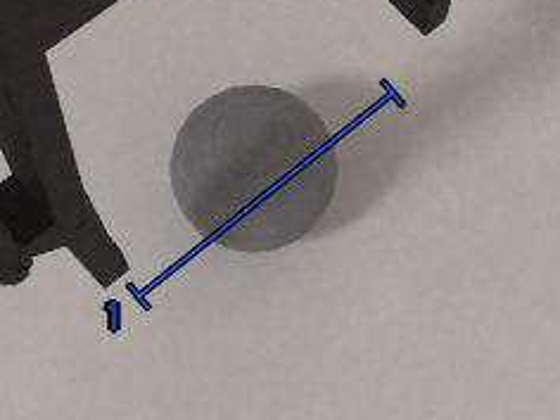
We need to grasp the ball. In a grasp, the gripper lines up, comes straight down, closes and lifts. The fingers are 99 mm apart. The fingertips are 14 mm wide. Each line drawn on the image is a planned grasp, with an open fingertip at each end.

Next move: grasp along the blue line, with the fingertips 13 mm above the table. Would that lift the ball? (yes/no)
yes
